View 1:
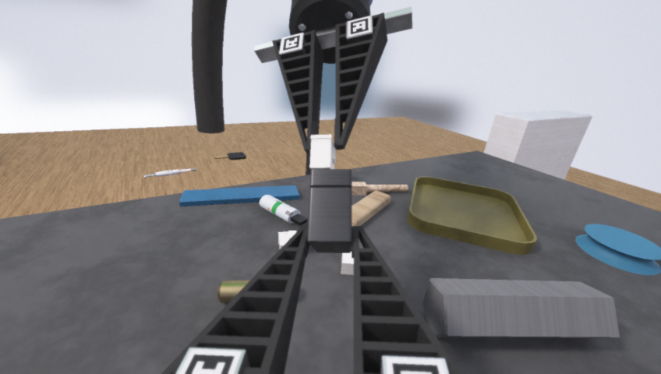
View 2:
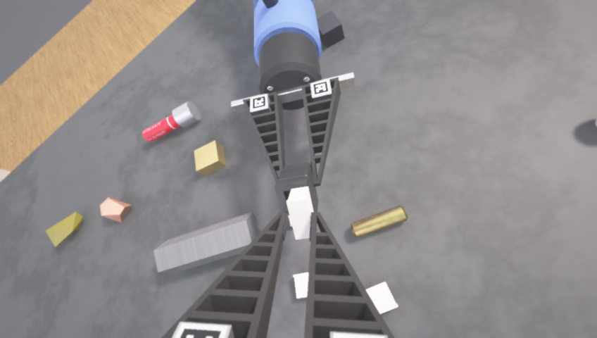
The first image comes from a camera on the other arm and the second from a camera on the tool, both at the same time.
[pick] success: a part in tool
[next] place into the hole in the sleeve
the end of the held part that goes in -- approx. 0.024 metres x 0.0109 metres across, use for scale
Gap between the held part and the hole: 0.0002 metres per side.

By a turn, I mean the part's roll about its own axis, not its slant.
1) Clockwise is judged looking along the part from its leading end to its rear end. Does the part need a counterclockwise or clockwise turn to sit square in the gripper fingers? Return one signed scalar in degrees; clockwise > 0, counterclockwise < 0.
-11
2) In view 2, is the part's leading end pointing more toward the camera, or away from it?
Away
